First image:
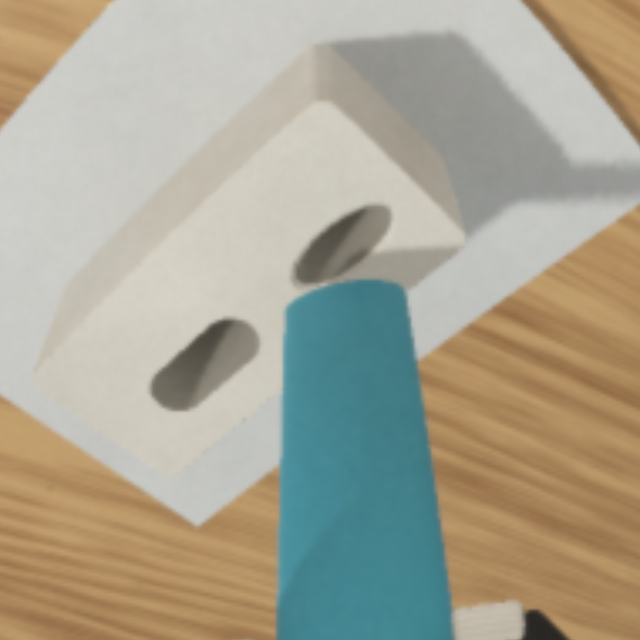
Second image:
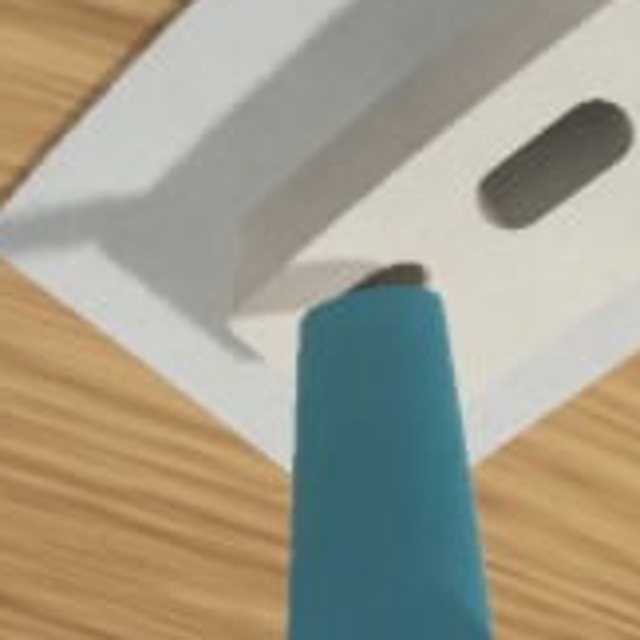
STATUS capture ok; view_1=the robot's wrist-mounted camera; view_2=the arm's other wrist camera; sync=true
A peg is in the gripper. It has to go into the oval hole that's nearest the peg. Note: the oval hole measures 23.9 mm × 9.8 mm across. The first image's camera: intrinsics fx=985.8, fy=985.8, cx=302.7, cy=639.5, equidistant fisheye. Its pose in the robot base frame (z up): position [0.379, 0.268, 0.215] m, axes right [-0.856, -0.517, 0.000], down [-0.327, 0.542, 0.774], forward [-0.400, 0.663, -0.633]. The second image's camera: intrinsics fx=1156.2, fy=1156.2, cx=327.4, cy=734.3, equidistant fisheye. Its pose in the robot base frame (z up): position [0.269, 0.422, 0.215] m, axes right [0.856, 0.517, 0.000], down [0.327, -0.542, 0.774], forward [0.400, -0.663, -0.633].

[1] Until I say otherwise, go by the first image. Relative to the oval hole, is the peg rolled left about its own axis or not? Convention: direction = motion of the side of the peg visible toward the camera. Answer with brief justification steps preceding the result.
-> Across its tip, its midline runs from (292, 309) to (397, 290)
Matched to the oval hole, that would run from (306, 330) to (384, 267)
So it's rolled about 31° right
Answer: no

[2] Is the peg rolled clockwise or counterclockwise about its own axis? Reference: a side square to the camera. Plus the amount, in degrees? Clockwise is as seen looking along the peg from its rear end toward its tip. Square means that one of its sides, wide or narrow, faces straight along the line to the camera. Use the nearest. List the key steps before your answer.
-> Across its tip, its midline runs from (292, 309) to (397, 290)
Square to the camera, that would run from (291, 303) to (398, 296)
So it's rolled about 9° counterclockwise
Answer: counterclockwise, 9°

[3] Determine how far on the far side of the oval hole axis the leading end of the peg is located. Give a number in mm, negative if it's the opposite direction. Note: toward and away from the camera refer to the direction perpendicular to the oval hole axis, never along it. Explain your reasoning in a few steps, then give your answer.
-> The first image: tip at (344, 299), oval hole at (343, 248)
The second image: tip at (370, 309), oval hole at (368, 311)
Let g be the gap along the axis, d the offset away from the first image's camera, and s the offset to the right in the first image
s ≈ -0.4 mm
In the first image it looks 9.8 mm out along the axis: 0.47 g + 0.88 d = 9.8
In the second image it looks -0.3 mm out along the axis: 0.5 g - 0.87 d + 0.01 s = -0.3
Solving: g = 9.7 mm, d = 5.9 mm
Answer: 5.9

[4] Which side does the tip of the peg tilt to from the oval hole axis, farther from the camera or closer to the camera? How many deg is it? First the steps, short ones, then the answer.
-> If it were straight, the peg would be seen about 31° from end-on
It's seen about 31° from end-on
Its rear end leans 31 - 31 = 0°
Answer: 0°
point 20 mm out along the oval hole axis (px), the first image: (347, 300)
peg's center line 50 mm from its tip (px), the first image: (355, 471)
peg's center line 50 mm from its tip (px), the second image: (381, 508)
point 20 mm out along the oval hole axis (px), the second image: (371, 375)
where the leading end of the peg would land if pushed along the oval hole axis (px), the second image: (368, 281)
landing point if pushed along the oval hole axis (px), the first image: (343, 274)

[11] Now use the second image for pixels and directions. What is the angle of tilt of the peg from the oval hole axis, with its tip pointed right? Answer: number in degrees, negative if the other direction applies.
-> 0
